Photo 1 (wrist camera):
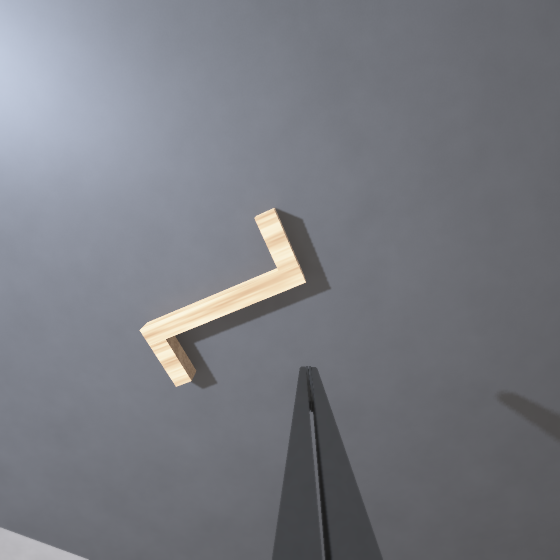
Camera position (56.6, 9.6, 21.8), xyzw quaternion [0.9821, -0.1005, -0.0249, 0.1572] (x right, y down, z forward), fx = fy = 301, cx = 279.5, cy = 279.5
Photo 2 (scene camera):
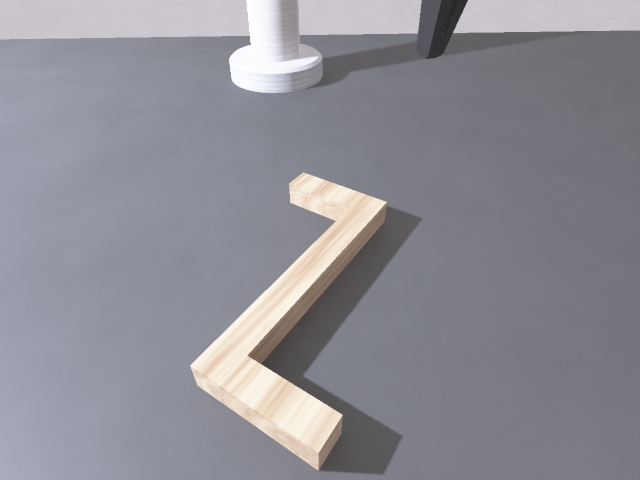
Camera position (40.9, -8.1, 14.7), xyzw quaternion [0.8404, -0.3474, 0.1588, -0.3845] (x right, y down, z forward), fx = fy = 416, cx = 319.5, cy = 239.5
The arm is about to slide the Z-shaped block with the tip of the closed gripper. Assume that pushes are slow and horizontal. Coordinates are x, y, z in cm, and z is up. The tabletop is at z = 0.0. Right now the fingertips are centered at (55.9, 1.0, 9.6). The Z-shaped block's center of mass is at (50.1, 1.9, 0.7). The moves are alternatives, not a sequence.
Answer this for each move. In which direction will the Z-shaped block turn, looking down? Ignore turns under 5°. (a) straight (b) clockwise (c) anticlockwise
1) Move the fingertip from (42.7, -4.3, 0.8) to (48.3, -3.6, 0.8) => c
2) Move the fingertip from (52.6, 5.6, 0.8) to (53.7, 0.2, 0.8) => b
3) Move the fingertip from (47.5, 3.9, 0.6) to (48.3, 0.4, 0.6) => c
